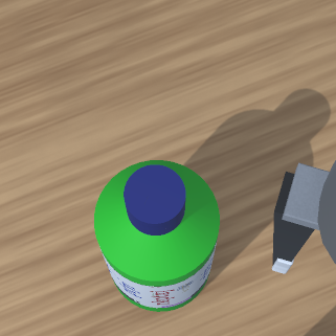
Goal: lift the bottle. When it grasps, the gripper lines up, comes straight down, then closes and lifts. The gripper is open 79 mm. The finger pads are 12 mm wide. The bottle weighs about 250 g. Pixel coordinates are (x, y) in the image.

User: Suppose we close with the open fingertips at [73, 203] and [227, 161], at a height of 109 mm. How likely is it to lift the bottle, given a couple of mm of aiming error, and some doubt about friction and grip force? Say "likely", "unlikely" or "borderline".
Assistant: borderline
